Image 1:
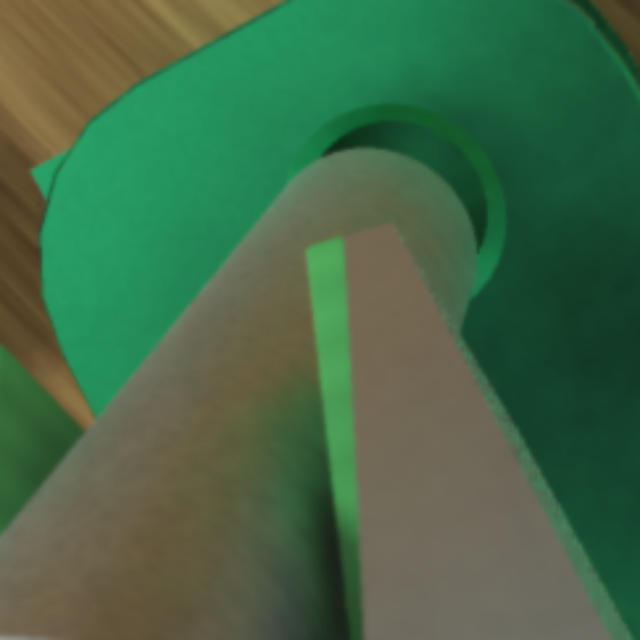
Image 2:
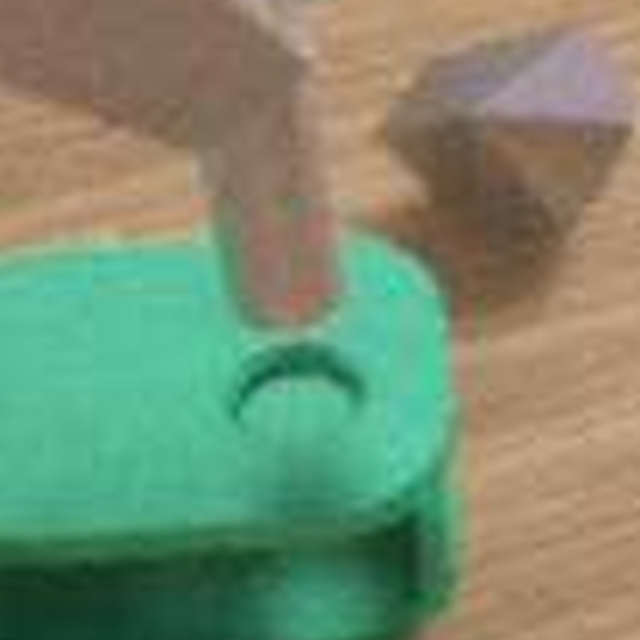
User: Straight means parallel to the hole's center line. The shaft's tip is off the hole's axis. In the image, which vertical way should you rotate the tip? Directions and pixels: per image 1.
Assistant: Down
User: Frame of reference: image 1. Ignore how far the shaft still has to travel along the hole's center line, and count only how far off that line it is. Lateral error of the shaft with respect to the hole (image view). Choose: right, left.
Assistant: Right
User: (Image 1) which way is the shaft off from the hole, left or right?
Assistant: right
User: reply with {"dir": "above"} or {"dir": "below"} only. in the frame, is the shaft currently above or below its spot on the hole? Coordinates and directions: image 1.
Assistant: {"dir": "above"}
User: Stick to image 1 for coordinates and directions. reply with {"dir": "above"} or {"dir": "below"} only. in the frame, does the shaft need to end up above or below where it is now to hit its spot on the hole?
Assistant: {"dir": "below"}
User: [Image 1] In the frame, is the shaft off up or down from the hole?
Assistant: up
